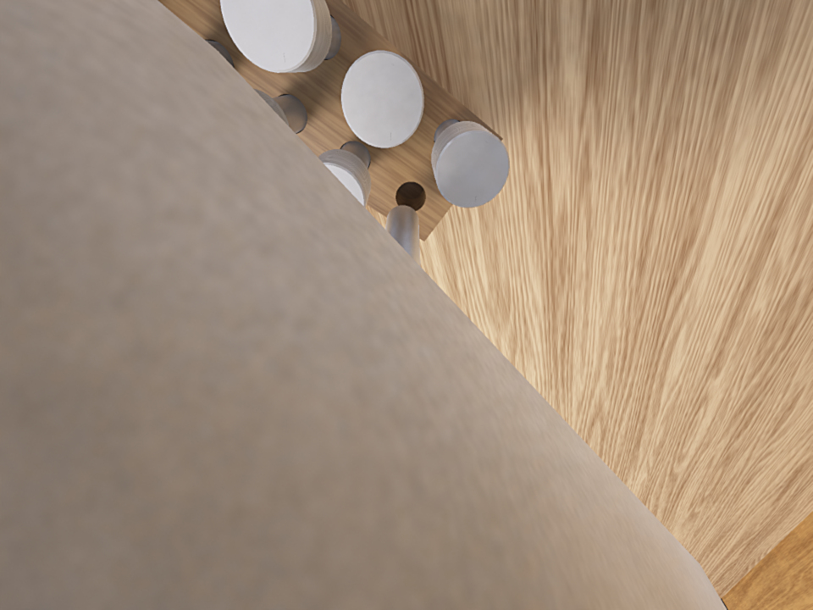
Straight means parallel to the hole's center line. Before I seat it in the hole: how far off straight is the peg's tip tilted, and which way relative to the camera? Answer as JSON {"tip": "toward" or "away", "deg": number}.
{"tip": "toward", "deg": 2.5}
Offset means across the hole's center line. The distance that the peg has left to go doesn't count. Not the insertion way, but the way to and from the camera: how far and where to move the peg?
2.5 mm closer to the camera
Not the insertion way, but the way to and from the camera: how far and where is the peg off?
2.5 mm too far from the camera
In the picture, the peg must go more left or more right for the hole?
More right
